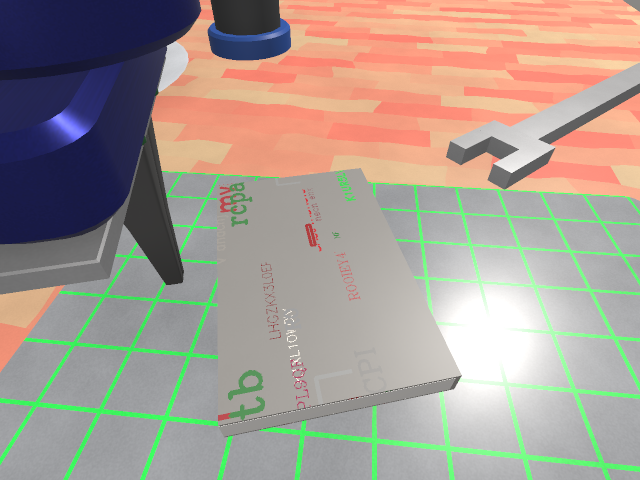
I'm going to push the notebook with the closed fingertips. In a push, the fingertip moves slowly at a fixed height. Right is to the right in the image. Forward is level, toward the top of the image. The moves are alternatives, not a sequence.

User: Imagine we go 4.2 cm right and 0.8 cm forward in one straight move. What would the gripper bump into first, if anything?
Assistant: The notebook

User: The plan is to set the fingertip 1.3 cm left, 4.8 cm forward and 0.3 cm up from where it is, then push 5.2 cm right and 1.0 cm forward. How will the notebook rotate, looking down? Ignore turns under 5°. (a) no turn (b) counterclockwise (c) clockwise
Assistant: c

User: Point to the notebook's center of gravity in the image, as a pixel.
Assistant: (311, 266)

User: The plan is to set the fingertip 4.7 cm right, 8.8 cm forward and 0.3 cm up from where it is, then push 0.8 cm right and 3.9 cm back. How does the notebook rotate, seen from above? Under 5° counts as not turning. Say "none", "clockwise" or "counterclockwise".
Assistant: none

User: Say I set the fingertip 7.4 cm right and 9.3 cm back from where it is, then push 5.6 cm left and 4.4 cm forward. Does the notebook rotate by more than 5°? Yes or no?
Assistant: Yes

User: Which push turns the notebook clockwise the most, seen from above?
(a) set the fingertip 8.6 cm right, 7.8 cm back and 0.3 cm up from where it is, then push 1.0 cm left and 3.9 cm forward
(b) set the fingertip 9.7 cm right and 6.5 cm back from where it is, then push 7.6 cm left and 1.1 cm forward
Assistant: (b)

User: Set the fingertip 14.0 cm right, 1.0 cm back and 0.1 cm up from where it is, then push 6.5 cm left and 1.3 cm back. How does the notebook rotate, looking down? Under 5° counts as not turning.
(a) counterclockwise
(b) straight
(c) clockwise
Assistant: c

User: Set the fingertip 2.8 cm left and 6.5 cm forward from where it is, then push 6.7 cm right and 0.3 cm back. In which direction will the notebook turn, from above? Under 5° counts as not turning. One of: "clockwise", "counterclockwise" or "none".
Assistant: clockwise
